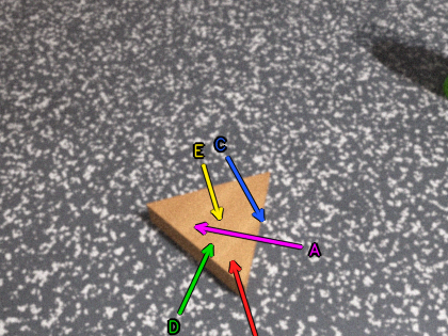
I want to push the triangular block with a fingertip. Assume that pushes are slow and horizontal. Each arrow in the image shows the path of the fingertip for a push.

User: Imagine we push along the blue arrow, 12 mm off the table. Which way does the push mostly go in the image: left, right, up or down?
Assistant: down

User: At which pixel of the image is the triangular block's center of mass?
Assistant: (220, 225)

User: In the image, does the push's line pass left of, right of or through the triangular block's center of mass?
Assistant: Right of it

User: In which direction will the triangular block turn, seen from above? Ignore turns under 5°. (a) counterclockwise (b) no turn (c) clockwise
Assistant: c
